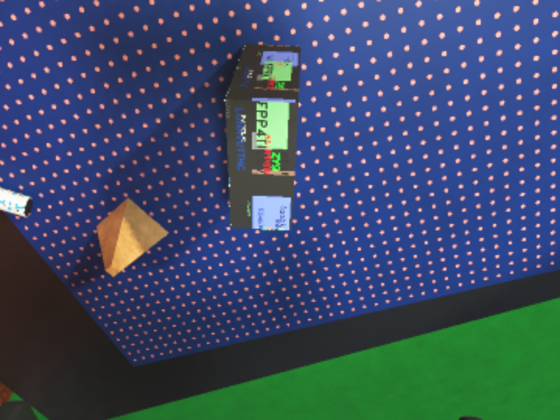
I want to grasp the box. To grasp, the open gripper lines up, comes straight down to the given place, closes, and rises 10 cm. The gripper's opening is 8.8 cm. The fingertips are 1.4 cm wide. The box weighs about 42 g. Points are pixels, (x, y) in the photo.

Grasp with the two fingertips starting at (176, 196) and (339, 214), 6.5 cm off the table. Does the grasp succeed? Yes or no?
Yes
